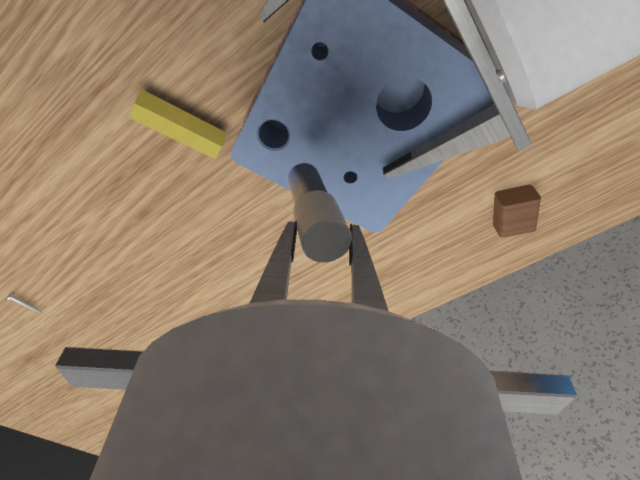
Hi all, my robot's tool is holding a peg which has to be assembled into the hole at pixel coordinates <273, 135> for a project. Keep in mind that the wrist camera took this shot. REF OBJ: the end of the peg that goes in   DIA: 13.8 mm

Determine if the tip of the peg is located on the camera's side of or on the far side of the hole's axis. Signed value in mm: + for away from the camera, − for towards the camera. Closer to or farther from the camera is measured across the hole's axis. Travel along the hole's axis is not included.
4.4
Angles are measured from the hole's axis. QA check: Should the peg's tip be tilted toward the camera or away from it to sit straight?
The tip should be tilted 9° toward the camera.
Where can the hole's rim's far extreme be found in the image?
(270, 148)
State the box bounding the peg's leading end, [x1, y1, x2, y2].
[290, 164, 314, 187]
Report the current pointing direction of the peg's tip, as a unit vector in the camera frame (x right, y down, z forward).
[-0.18, -0.54, 0.82]
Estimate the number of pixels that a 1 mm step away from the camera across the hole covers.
2.0
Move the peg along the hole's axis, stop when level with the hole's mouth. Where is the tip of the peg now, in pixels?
(306, 152)
